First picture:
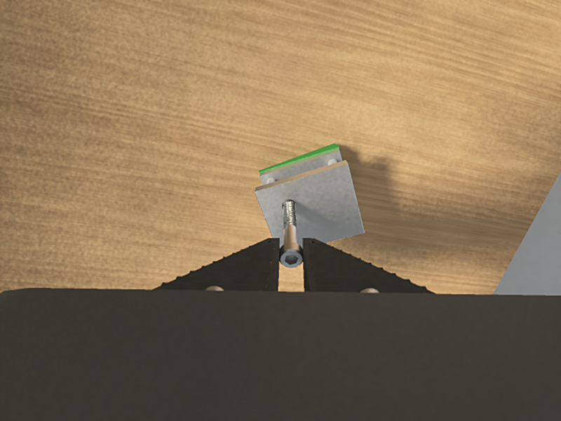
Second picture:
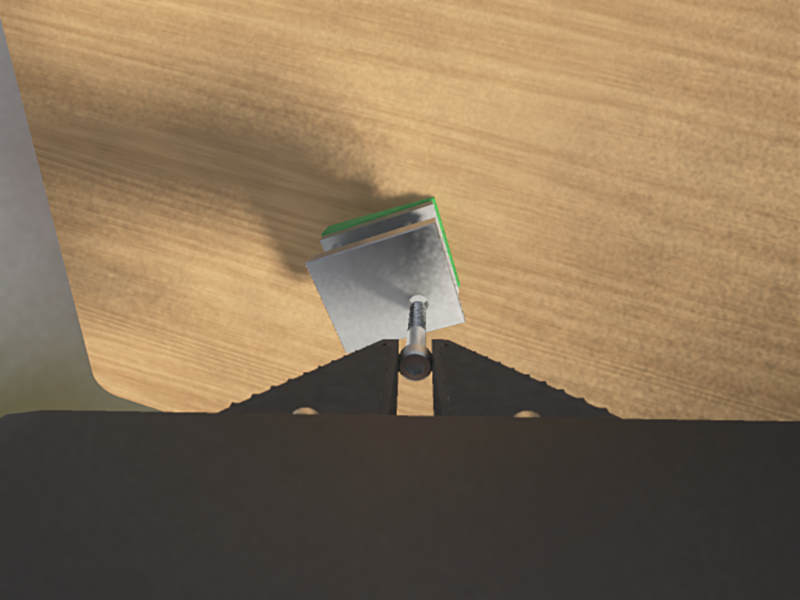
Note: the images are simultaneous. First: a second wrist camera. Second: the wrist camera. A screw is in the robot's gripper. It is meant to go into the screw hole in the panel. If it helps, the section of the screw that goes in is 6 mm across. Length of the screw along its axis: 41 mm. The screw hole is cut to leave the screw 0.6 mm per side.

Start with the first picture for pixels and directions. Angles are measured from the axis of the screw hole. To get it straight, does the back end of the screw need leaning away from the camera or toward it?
Toward the camera
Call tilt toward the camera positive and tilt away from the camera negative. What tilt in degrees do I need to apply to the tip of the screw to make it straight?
-5°
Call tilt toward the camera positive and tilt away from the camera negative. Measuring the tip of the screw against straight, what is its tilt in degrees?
+5°
